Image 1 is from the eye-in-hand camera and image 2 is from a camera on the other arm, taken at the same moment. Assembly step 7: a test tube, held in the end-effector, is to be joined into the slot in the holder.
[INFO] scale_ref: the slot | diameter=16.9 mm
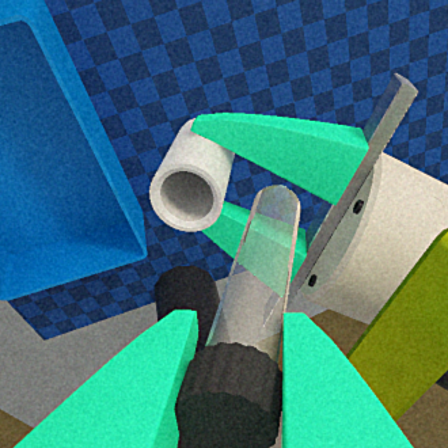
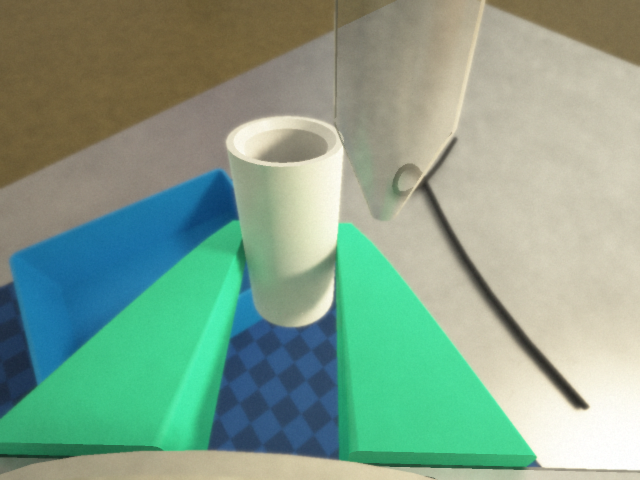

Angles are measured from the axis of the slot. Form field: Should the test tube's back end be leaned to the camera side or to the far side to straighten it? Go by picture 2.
The back end should be leaned 5° to the camera side.
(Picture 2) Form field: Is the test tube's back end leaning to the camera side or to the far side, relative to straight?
The back end leans 5° to the far side.
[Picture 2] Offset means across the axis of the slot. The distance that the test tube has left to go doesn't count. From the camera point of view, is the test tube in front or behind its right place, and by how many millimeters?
In front, 25.5 mm
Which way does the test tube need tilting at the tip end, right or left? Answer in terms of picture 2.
Left
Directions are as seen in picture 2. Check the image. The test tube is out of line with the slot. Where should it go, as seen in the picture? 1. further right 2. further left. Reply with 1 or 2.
2
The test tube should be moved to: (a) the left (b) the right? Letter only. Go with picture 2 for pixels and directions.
a
